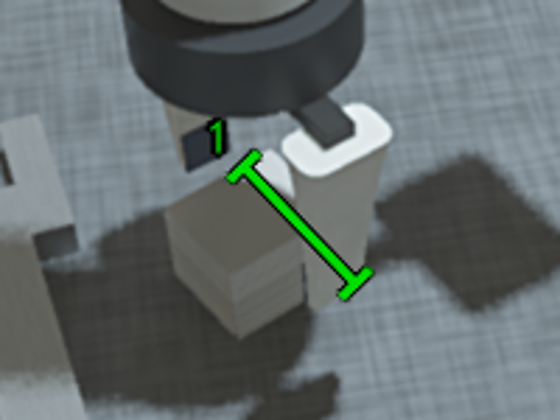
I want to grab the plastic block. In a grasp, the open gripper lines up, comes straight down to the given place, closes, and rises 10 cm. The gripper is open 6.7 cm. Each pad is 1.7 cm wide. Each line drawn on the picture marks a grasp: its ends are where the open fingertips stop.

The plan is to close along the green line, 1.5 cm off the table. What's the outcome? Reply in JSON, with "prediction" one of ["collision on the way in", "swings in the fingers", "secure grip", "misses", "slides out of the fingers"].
{"prediction": "secure grip"}
